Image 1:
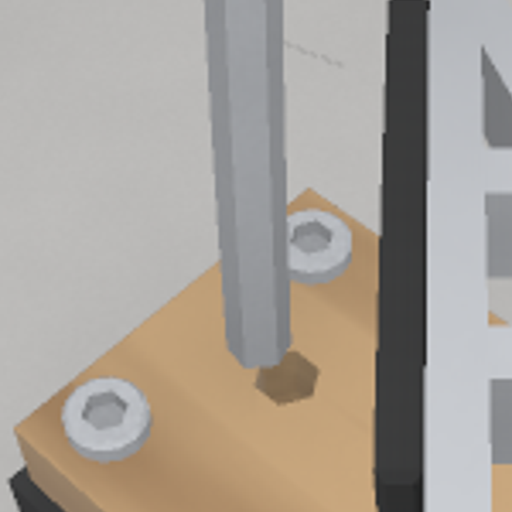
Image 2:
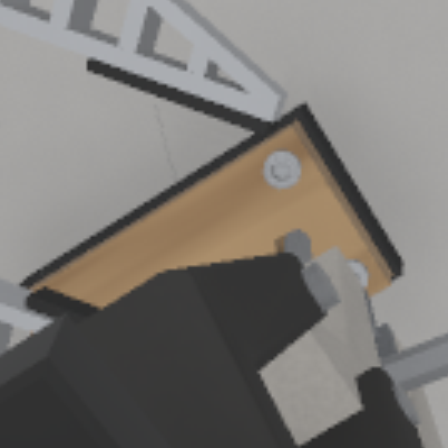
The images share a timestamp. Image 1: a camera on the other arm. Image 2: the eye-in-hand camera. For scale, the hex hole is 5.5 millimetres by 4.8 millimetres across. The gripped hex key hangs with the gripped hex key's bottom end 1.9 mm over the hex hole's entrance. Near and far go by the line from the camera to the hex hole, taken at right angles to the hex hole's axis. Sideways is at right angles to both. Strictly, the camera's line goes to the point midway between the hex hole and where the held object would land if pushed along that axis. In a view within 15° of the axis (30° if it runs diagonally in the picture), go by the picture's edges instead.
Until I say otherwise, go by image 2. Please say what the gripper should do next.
Tilt the gripped hex key's tail end 9° left, pivoting on its tip. Turn it 10° counterclockwise, as seen from its tail end. Shift the gripped hex key 1.1 mm left and 2.4 mm away from the camera. Then push it straight in.
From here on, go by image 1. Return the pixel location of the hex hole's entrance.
(287, 377)
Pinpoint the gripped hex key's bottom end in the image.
(259, 349)
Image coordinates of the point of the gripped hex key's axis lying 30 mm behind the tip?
(244, 36)
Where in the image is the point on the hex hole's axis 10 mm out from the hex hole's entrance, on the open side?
(282, 303)
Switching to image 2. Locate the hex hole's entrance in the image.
(287, 247)
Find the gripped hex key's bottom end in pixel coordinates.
(296, 241)
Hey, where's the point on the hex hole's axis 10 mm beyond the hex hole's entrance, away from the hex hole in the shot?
(280, 262)
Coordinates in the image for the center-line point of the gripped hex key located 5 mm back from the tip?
(297, 249)
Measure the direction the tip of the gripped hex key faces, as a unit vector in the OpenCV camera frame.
[-0.05, -0.38, 0.92]
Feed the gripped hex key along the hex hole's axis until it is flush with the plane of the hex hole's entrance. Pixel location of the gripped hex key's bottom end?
(298, 238)
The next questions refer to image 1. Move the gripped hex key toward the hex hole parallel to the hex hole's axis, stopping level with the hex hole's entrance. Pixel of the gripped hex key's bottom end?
(260, 362)
